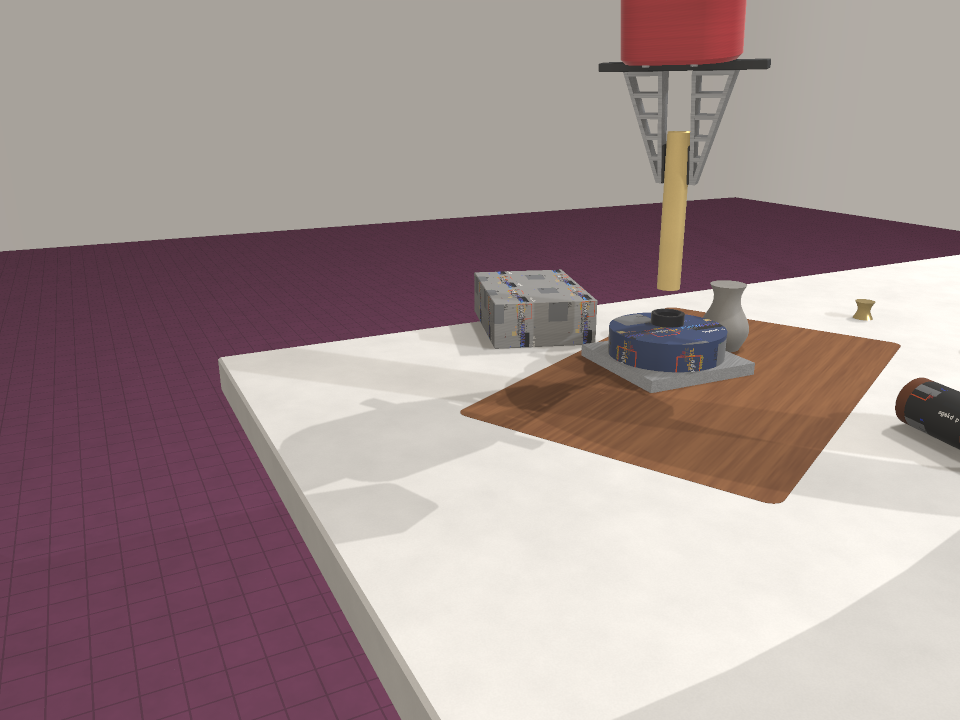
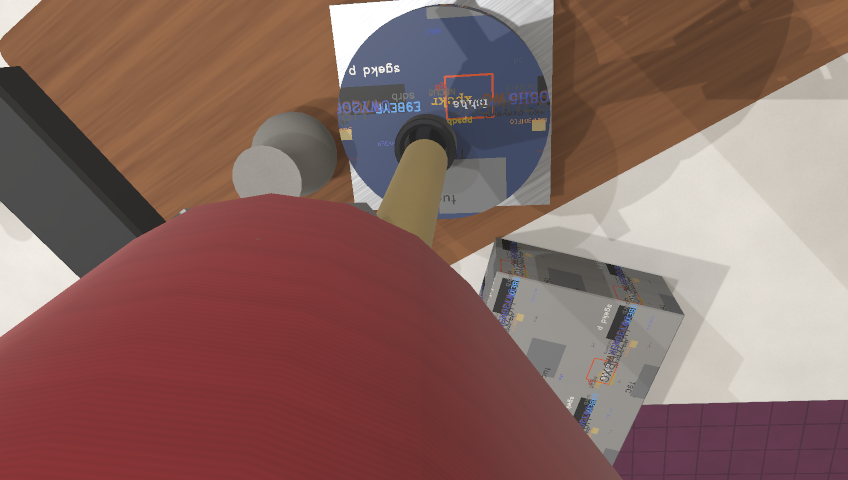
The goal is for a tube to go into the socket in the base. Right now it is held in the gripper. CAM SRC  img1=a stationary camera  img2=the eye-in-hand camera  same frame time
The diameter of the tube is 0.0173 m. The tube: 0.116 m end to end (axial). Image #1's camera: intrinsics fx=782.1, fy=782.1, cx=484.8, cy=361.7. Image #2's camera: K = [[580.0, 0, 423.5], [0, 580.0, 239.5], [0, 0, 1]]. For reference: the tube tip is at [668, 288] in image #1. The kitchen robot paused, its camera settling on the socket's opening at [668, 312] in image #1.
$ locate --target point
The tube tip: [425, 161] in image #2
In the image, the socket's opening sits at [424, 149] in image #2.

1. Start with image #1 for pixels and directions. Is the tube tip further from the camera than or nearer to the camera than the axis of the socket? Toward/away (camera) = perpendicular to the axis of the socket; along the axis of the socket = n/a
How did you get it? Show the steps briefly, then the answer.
Image #1: leading end at [668, 288], socket at [668, 312]
Image #2: leading end at [425, 161], socket at [424, 149]
Let g be the gap along the axis, d the offset away from image #1's camera, and s the offset to the right in image #1
s ≈ -1.2 mm
In image #1 it looks 18.7 mm out along the axis: 0.97 g + 0.25 d = 18.7
In image #2 it looks 4.3 mm out along the axis: 0.28 g + 0.93 d - 0.25 s = 4.3
Solving: g = 19.7 mm, d = -1.6 mm
Answer: Nearer

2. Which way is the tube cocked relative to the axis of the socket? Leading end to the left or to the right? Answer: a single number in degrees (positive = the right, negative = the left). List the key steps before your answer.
Leading end at [668, 288]
50 mm back along its center line: [673, 223]
If it were straight, that would be at [673, 223]
The difference has a component of 0.3 px to the left
At about 1.37 px/mm, that's 0.3 / 1.37 = 0.2 mm
Its rear end leans asin(0.2 / 50) = 0° that way
Answer: 0
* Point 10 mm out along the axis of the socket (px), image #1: [669, 300]
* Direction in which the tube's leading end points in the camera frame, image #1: [0.00, 0.95, 0.32]
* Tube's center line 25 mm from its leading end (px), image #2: [418, 182]
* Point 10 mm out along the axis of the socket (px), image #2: [422, 156]
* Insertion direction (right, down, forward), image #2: [0.10, -0.41, 0.91]
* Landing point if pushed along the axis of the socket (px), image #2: [429, 147]
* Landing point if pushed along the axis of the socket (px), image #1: [666, 313]
